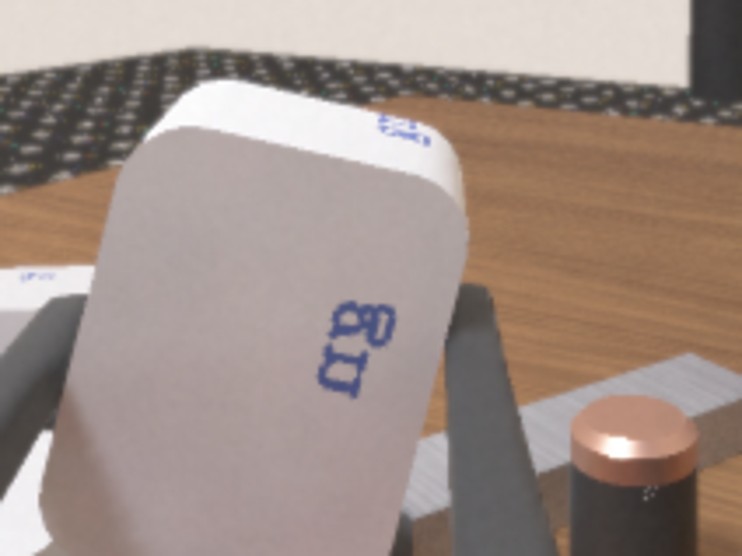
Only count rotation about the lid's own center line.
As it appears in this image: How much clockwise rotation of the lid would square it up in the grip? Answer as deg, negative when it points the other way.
-13.9

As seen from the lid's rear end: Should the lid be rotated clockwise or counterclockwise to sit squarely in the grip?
Counterclockwise

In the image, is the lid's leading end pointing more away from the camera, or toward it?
Away

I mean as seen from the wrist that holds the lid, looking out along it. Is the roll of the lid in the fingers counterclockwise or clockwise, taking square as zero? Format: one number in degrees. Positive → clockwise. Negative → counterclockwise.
13.9
